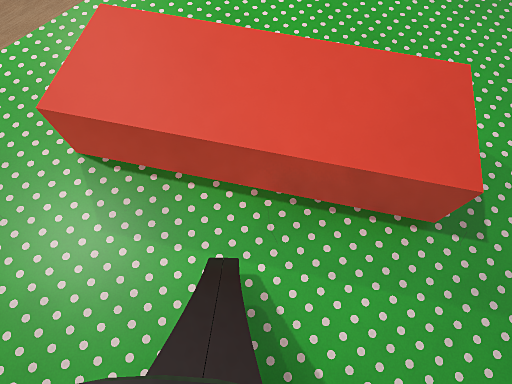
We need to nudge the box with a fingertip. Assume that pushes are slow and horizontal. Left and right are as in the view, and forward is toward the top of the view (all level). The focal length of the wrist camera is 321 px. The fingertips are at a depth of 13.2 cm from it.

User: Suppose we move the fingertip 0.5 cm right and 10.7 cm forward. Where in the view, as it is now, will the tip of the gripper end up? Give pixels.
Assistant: [241, 67]

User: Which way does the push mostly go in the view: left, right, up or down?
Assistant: up

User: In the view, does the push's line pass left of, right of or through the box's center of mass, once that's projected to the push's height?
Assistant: Left of it

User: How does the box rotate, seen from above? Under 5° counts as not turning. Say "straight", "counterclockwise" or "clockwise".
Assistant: clockwise

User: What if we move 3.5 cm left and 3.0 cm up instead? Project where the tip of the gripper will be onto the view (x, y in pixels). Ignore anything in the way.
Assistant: [109, 240]

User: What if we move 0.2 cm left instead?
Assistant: [218, 262]

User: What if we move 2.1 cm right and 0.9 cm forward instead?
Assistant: [274, 240]
